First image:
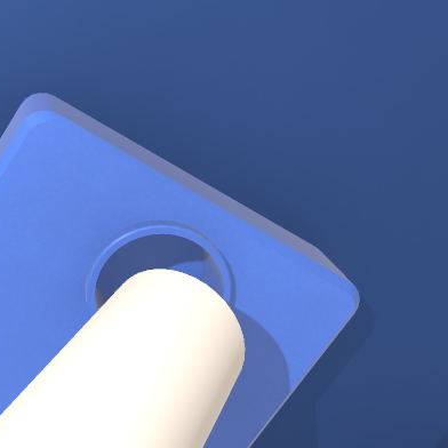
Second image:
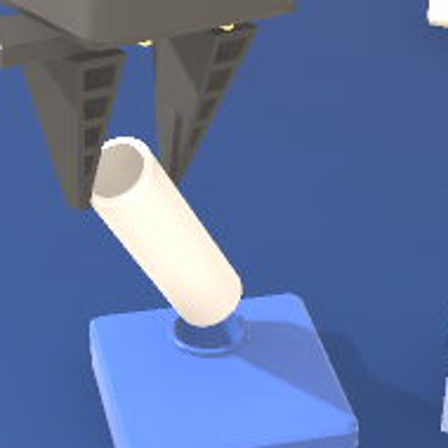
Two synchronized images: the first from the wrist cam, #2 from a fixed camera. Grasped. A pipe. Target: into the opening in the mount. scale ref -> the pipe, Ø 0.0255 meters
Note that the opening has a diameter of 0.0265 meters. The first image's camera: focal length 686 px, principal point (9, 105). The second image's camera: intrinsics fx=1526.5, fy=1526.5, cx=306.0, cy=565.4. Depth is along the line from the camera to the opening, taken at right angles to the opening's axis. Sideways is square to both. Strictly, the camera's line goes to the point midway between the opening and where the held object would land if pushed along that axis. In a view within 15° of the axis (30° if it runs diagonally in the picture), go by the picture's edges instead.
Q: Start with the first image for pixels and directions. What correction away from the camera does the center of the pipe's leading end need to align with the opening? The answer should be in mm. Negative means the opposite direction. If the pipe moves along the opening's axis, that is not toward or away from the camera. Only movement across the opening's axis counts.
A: 0
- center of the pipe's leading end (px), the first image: (174, 333)
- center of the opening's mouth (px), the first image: (159, 293)
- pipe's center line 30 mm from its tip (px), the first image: (105, 432)
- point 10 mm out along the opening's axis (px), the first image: (169, 319)
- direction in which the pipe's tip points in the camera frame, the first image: [0.54, -0.22, 0.81]
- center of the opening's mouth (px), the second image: (208, 327)
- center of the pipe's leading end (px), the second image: (208, 295)
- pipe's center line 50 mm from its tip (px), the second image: (153, 221)
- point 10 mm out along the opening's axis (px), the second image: (208, 305)
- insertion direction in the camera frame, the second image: [-0.04, 0.71, 0.70]
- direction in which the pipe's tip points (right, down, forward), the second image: [0.32, 0.34, 0.89]
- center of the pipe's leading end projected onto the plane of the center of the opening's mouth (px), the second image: (209, 327)
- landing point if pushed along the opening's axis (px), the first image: (159, 294)
